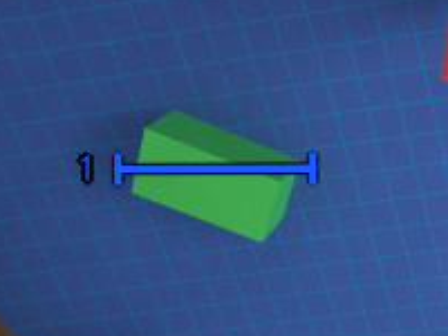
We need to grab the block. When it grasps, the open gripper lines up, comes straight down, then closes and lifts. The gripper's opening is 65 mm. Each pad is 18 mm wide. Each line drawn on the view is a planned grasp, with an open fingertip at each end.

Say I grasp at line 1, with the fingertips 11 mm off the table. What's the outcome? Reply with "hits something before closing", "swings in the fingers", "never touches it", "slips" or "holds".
holds
